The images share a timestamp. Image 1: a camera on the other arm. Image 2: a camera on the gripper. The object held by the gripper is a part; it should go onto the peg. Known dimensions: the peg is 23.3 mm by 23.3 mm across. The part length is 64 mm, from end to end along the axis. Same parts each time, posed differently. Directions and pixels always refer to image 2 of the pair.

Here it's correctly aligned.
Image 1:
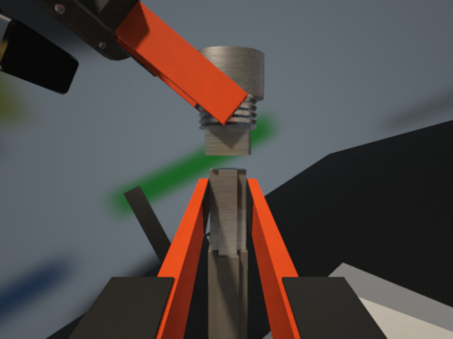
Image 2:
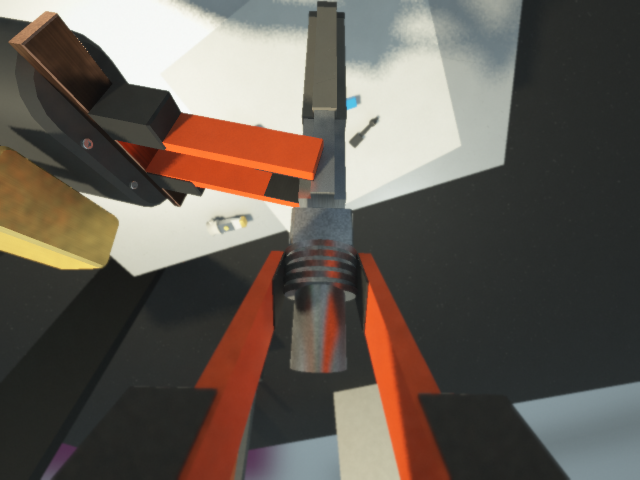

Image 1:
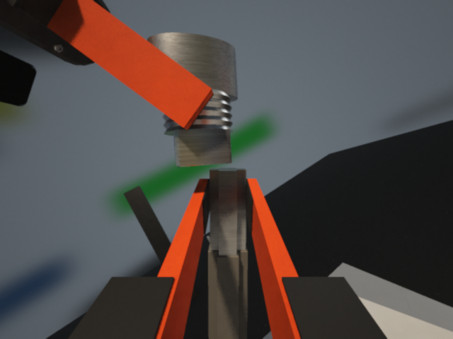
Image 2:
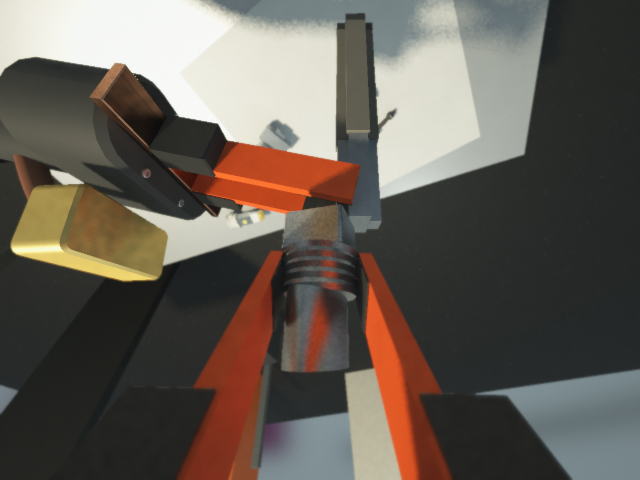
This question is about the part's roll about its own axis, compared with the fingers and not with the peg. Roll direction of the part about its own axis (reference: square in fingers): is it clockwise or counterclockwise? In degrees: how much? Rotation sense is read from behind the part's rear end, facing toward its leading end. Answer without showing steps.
counterclockwise, 20°
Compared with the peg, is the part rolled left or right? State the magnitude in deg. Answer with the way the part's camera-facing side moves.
left, 18°
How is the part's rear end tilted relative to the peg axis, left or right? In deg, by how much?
right, 1°
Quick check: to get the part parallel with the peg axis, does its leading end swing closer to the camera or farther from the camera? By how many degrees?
closer, 3°

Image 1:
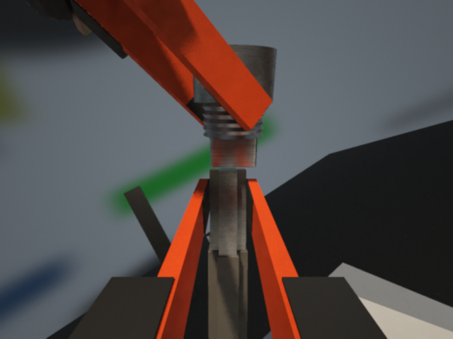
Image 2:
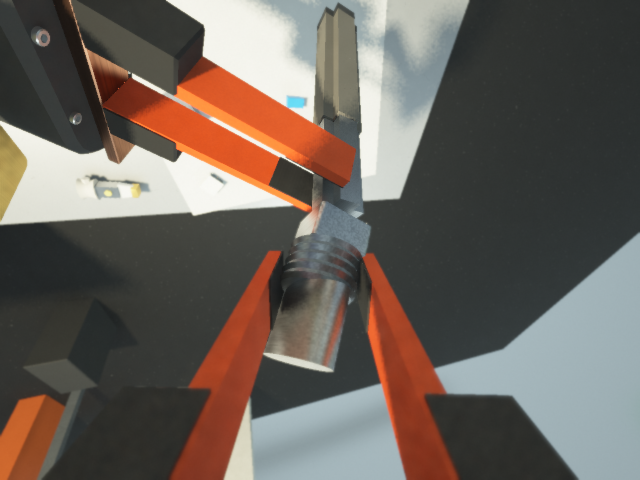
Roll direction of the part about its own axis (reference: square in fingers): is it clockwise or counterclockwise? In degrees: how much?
clockwise, 28°
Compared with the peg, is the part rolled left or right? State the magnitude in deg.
0°
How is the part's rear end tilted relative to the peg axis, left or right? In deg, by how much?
left, 14°
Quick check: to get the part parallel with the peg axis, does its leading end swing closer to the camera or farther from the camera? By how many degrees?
closer, 8°

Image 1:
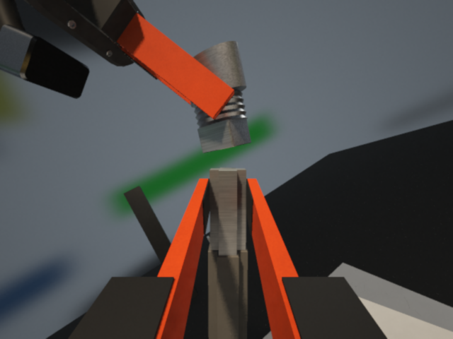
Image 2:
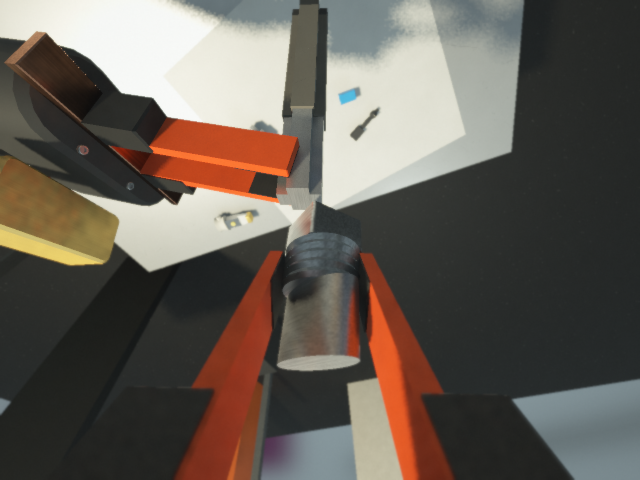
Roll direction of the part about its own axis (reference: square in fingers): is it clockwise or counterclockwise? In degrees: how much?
clockwise, 30°
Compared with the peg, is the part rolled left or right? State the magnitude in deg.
right, 33°
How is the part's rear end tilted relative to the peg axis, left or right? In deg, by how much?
left, 3°
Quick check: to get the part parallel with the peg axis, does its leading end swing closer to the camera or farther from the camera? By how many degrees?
closer, 12°
